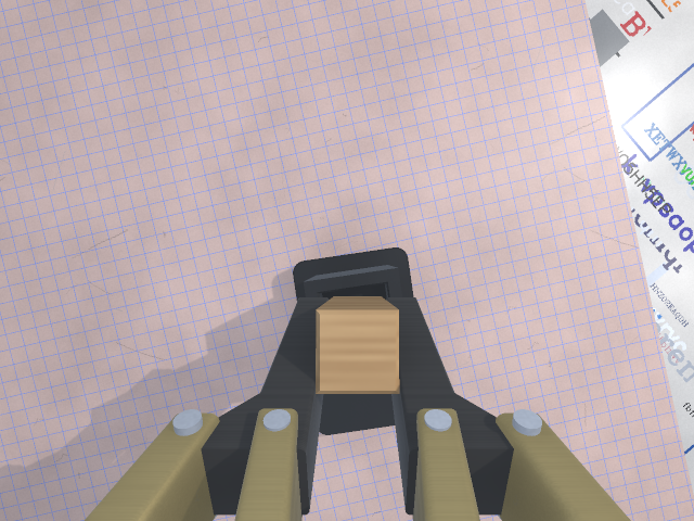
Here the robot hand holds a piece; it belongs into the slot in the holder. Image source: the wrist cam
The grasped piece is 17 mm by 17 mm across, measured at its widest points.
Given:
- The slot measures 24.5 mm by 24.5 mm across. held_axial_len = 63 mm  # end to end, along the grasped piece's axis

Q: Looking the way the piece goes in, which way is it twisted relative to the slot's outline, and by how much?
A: Clockwise, 8.4°

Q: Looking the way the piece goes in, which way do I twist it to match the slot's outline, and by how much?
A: Counterclockwise, 8.4°

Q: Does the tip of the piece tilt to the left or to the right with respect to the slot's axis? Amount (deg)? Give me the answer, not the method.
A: right, 0.2°

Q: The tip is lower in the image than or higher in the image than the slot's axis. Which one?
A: higher

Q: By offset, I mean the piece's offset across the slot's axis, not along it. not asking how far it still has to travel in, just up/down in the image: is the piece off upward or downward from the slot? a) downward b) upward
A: b

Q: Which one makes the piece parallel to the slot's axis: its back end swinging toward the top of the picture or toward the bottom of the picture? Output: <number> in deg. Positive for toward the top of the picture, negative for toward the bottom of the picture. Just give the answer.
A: -3.3

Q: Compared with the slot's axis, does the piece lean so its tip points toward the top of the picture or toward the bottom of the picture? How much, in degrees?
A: down, 3.3°
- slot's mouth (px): (357, 322)
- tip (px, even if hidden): (357, 320)
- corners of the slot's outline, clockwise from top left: (319, 293), (386, 283), (396, 350), (329, 360)
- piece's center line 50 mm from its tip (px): (357, 342)
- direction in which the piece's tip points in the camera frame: [0.00, 0.03, 1.00]
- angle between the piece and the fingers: 24.0°

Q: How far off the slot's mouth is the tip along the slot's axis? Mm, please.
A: Hard to tell when looking along the axis: about 0 to 3 mm. A side view would help.
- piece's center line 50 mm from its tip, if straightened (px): (358, 354)
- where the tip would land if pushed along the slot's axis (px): (357, 319)
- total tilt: 3.3°
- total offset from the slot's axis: 1 mm
